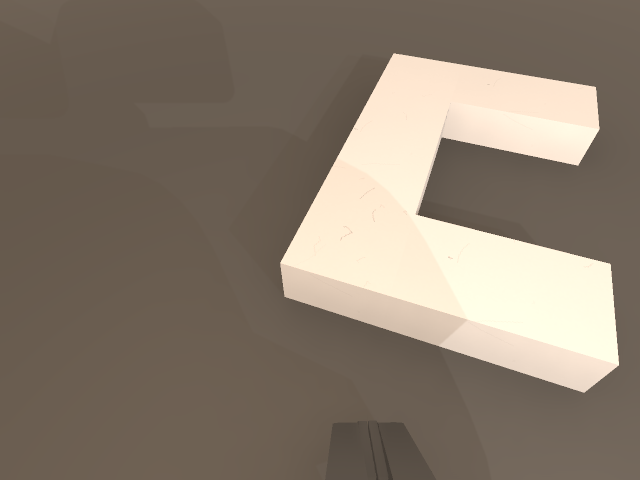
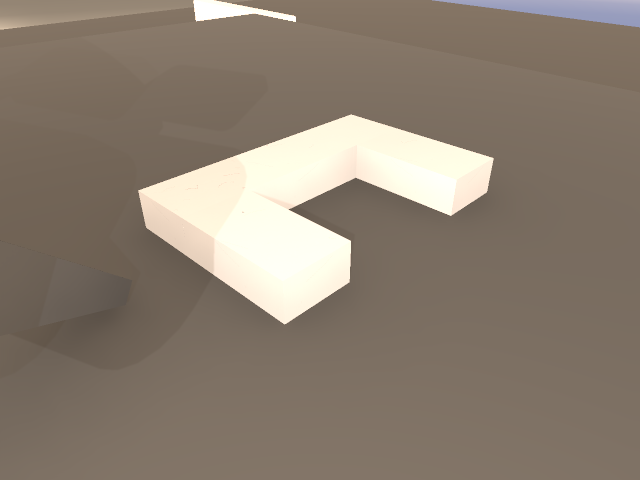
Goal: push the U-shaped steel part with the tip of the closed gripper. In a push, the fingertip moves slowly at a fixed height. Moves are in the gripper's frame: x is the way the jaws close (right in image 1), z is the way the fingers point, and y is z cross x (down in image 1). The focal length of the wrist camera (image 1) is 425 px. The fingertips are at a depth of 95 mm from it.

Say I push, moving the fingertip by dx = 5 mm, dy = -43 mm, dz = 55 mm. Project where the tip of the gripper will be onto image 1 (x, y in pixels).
(366, 208)

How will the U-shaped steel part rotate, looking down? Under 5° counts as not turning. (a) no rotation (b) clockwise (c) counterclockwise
b
